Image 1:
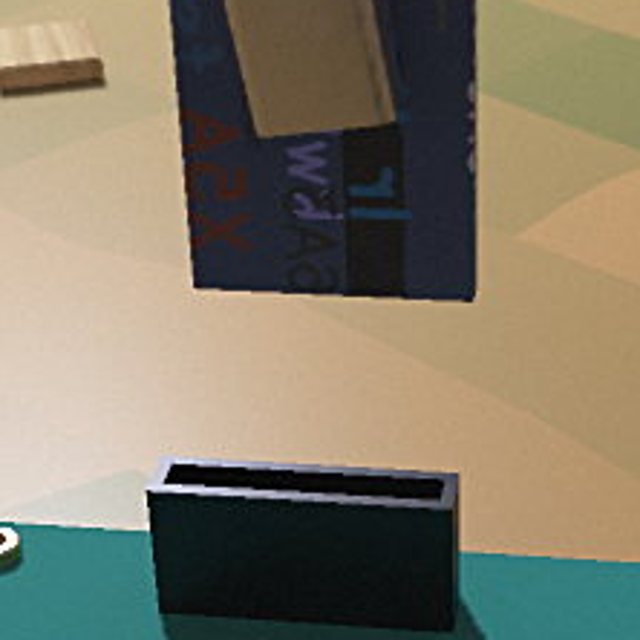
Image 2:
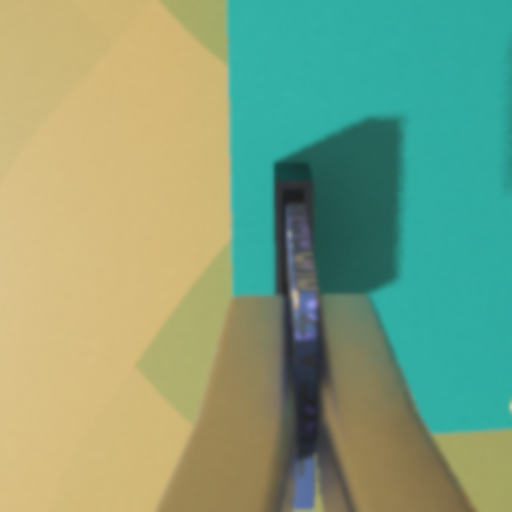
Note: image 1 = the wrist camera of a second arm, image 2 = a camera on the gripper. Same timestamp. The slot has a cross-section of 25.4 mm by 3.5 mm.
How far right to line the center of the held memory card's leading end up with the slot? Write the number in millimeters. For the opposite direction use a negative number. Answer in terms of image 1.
-3.5
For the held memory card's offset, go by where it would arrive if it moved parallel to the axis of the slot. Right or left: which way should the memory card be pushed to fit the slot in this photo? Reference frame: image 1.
It should be pushed to the left.
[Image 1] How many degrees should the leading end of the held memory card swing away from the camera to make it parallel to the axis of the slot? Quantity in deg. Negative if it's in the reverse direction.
0
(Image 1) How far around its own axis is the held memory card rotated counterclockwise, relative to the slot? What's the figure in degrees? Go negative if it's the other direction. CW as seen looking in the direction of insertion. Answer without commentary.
0
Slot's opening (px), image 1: x=303, y=481
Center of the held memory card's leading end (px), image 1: x=334, y=291
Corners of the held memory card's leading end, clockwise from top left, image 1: x=199, y=279, x=476, y=292, x=474, y=303, x=193, y=290
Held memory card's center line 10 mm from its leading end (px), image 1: x=330, y=182
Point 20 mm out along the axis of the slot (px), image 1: x=293, y=284
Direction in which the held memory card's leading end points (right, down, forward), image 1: [0.01, 0.86, 0.51]
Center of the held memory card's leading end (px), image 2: x=296, y=292
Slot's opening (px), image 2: x=293, y=269
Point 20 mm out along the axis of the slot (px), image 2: x=297, y=318
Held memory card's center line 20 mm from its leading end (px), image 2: x=301, y=356
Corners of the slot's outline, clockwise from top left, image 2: x=281, y=188, x=305, y=188, x=304, y=345, x=282, y=345
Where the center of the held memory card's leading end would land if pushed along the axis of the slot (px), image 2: x=292, y=247
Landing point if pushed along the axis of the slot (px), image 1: x=342, y=482
